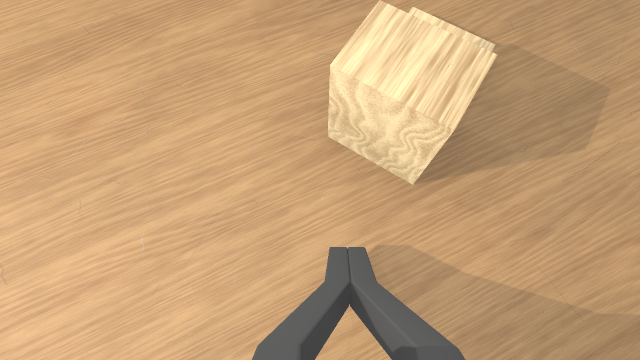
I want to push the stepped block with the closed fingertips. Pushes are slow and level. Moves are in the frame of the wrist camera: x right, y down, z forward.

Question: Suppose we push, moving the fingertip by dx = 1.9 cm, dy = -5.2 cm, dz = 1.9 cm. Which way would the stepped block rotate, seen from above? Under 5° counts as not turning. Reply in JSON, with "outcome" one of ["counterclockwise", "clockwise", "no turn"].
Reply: {"outcome": "no turn"}

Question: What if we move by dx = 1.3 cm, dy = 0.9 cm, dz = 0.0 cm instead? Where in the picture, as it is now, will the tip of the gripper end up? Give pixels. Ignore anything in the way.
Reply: [378, 280]

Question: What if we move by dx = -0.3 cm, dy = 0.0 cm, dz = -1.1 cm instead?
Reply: [342, 266]

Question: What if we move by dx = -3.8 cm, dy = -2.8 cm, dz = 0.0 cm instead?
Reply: [255, 192]

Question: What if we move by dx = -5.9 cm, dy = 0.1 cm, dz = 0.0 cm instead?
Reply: [204, 260]
